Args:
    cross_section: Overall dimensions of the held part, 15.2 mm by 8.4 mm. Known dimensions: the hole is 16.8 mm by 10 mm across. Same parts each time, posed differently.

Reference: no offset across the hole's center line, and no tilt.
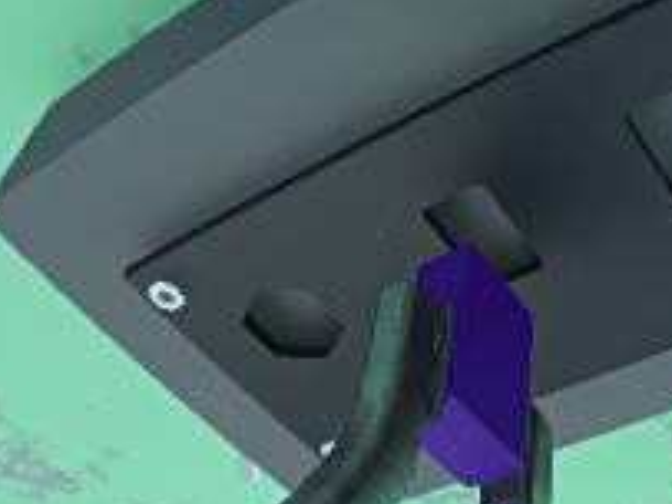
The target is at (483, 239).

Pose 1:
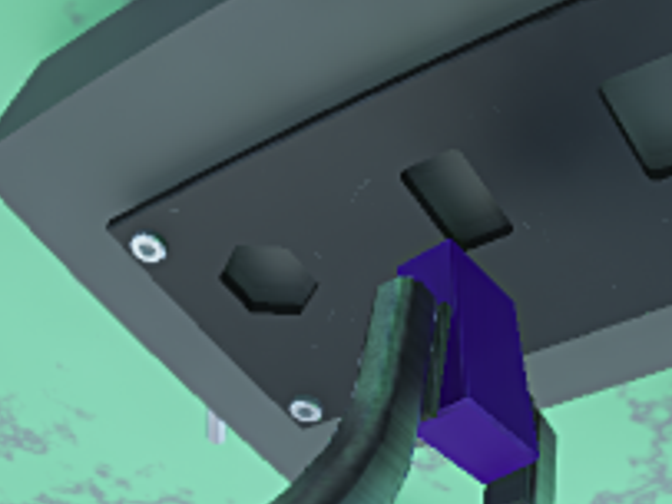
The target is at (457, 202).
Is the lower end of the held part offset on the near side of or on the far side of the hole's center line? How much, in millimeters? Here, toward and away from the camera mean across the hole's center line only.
1.4 mm to the near side

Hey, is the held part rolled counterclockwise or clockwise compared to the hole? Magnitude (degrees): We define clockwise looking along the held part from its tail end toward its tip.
2.8 degrees counterclockwise

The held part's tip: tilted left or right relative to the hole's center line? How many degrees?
10.6 degrees left

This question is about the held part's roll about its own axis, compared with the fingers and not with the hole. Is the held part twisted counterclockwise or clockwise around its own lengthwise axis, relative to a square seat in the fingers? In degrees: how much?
0.5 degrees counterclockwise
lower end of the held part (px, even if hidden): (456, 283)
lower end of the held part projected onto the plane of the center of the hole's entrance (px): (469, 197)

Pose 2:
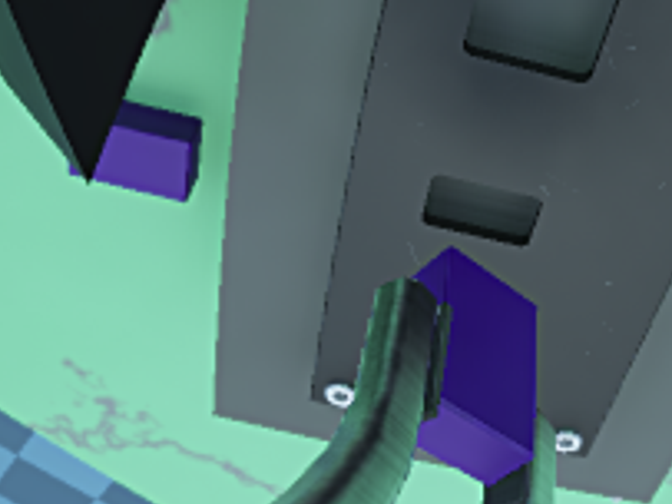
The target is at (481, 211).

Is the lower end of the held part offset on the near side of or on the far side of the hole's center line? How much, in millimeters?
6.1 mm to the near side

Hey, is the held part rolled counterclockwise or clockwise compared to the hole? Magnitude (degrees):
29.0 degrees clockwise

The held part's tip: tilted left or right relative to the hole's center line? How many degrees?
1.8 degrees left

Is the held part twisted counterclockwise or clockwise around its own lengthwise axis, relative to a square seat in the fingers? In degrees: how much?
14.8 degrees counterclockwise
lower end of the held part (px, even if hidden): (474, 291)
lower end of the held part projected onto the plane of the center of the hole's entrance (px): (489, 179)

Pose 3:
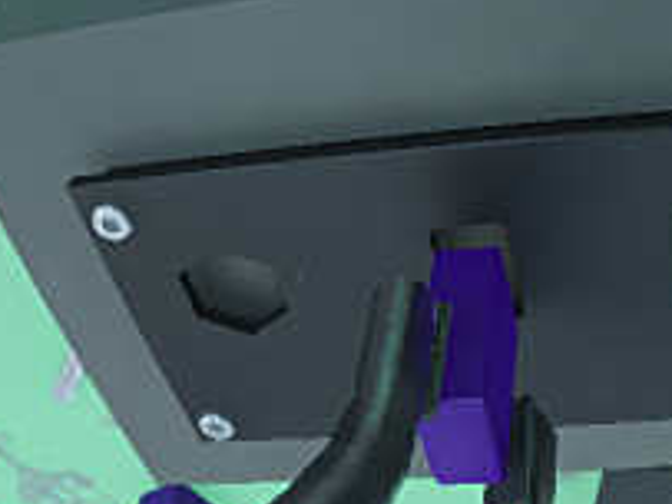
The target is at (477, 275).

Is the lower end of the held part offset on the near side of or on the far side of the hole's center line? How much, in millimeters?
0.5 mm to the far side

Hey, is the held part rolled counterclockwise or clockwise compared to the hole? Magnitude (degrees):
0.0 degrees

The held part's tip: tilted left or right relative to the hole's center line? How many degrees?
0.3 degrees right

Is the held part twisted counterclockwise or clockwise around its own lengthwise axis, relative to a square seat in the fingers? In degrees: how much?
22.9 degrees clockwise
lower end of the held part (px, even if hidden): (478, 290)
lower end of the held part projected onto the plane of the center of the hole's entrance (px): (480, 278)

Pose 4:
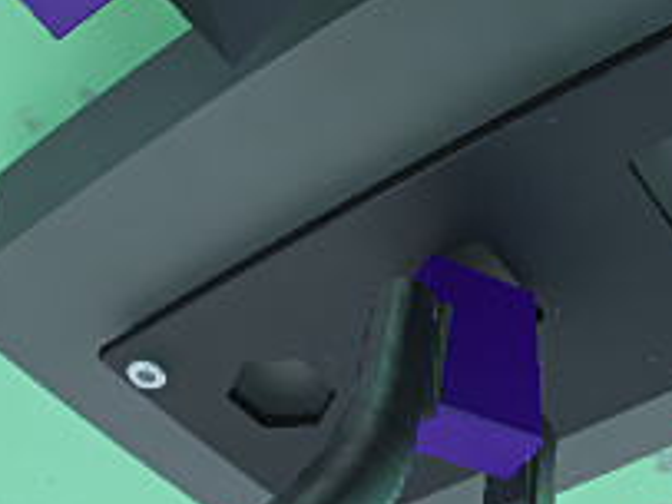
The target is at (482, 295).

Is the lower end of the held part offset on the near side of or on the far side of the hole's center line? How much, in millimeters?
0.9 mm to the near side

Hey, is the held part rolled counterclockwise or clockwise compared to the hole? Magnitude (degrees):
29.2 degrees counterclockwise

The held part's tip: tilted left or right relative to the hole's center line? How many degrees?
1.2 degrees right

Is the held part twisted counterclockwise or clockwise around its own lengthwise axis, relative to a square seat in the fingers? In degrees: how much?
29.3 degrees counterclockwise
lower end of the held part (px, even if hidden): (469, 293)
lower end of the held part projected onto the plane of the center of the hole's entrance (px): (469, 290)

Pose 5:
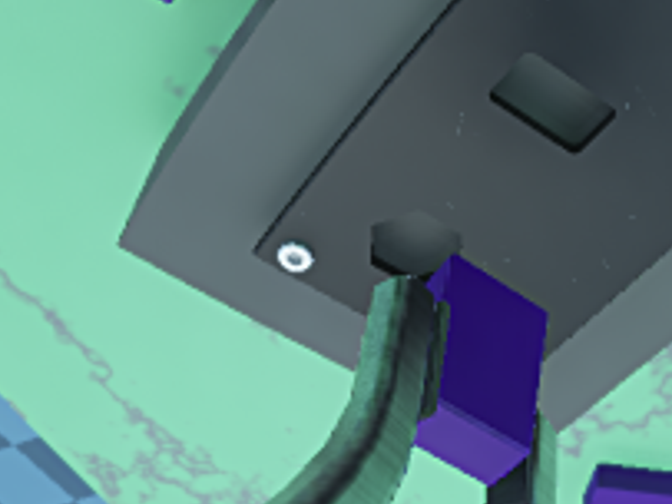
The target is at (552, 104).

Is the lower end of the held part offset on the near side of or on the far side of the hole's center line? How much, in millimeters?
12.4 mm to the far side

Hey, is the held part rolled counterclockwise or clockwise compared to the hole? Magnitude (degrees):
2.1 degrees counterclockwise

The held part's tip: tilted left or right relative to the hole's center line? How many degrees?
5.4 degrees right

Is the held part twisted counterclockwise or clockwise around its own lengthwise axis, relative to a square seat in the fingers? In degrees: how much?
22.6 degrees counterclockwise
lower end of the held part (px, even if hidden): (484, 300)
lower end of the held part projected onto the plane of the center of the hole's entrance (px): (492, 172)

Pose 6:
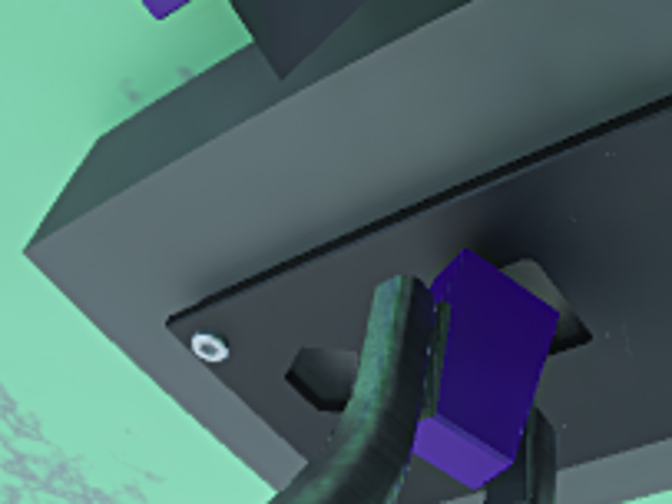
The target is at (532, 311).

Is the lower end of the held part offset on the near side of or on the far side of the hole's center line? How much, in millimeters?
4.2 mm to the near side

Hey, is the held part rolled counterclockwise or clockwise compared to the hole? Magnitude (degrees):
23.2 degrees counterclockwise

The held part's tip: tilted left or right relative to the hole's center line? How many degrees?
7.1 degrees right

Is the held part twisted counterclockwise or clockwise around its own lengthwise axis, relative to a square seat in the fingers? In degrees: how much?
23.6 degrees counterclockwise
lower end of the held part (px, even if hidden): (497, 294)
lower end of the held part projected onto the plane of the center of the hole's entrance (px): (499, 282)
